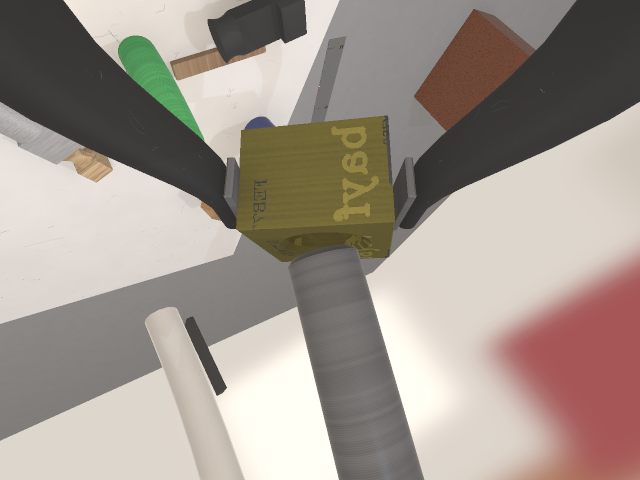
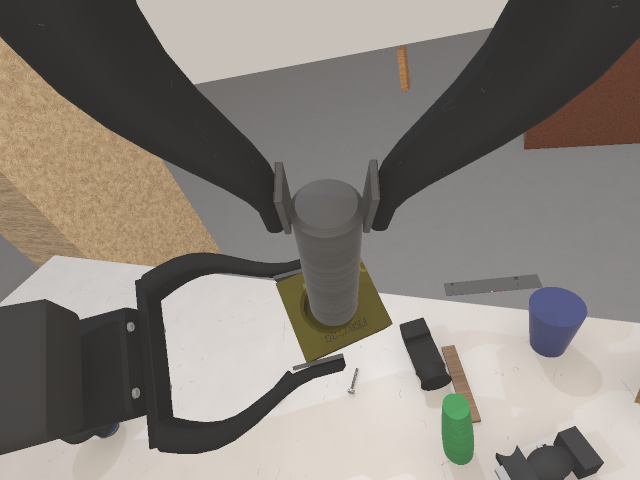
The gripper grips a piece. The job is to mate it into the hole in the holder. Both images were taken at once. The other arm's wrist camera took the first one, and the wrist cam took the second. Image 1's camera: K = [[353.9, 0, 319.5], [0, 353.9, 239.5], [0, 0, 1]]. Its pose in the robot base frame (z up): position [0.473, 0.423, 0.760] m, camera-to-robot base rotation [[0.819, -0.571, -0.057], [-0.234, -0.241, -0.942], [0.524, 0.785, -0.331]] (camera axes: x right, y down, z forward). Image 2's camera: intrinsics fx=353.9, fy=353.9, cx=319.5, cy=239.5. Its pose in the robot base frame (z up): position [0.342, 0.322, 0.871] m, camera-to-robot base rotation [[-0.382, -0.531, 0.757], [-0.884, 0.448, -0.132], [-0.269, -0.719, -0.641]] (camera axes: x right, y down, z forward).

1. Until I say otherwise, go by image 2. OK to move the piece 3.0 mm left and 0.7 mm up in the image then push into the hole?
No. Tilt the piece's back end 2° right and 14° down in the image, pivoting on its leading end. Then make that move, and push it straight in.
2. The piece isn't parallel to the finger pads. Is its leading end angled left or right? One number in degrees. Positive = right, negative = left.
+2
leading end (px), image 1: (321, 254)
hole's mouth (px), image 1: (325, 244)
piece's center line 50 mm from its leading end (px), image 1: (361, 404)
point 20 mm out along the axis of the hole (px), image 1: (326, 304)
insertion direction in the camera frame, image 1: [-0.01, -0.97, 0.25]
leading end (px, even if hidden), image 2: (333, 304)
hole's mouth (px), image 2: (328, 304)
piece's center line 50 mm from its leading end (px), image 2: (330, 257)
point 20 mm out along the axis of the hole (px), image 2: (328, 297)
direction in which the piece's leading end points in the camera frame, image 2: [0.06, 0.54, 0.84]
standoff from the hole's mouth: 2.7 mm
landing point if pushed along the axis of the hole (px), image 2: (333, 305)
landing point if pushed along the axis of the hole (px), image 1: (321, 246)
